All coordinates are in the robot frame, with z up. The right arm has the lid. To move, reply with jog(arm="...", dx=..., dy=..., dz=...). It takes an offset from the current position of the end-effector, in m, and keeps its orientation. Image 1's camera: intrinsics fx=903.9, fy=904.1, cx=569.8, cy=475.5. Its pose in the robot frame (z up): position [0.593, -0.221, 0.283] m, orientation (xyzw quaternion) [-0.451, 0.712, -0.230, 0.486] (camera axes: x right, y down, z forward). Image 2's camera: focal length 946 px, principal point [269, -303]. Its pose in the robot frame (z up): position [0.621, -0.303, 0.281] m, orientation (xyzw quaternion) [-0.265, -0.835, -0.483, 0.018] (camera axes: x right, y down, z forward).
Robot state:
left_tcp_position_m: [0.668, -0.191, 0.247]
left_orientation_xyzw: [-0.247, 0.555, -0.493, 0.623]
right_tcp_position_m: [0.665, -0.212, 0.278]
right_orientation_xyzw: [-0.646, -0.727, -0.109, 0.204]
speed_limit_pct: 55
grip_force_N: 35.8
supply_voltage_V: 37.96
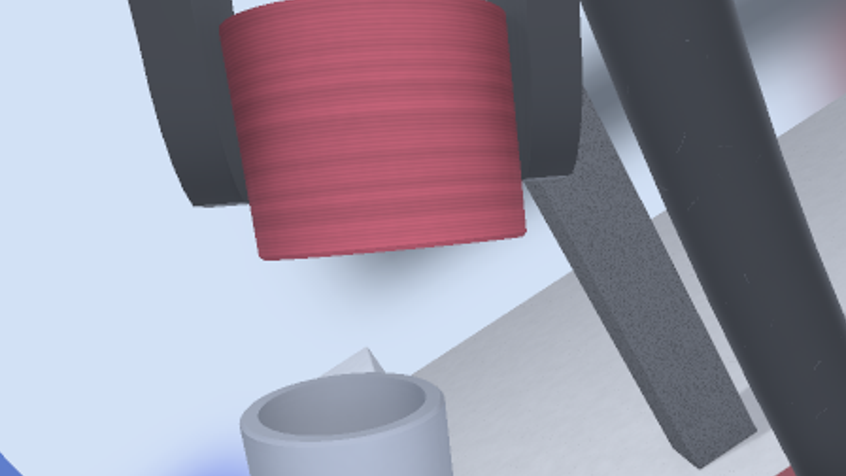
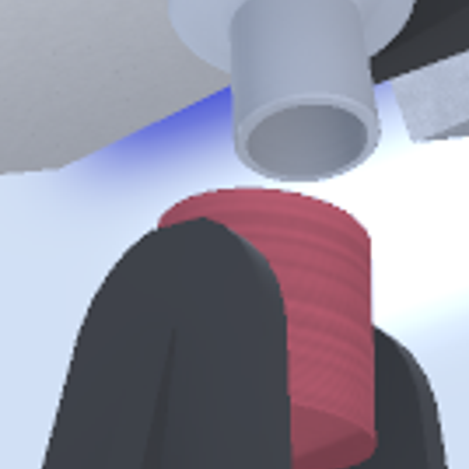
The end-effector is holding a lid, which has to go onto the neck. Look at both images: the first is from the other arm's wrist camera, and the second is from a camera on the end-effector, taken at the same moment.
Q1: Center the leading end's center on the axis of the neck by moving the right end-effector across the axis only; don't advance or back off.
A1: jog(arm="right", dx=-0.003, dy=0.005, dz=0.002)

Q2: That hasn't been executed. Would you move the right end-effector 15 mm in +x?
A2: jog(arm="right", dx=0.015, dy=0.000, dz=0.000)
